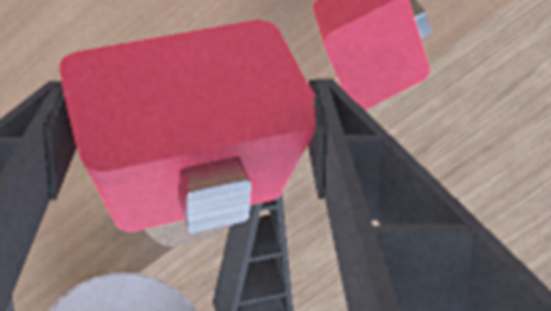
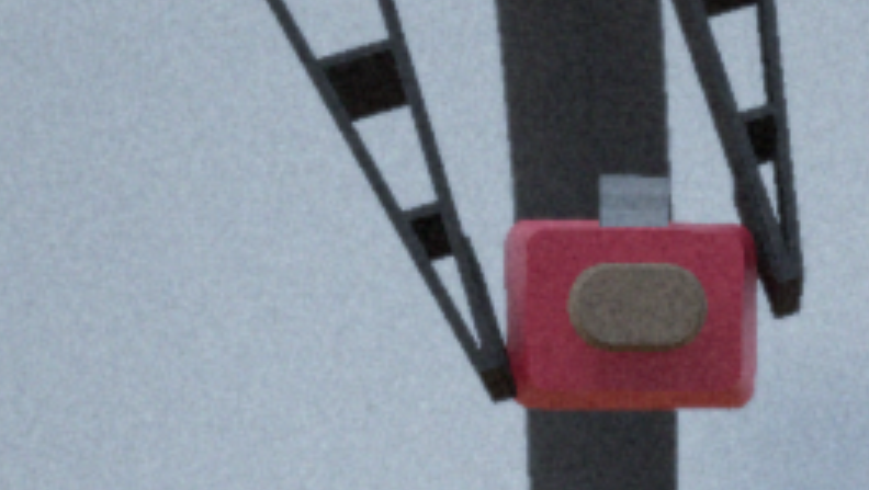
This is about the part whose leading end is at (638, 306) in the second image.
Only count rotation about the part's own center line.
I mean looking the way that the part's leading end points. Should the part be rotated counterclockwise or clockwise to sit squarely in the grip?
clockwise

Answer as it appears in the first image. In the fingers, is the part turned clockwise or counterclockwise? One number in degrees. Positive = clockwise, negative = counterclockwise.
-17

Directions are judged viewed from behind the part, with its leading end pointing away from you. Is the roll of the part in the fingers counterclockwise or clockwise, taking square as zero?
counterclockwise
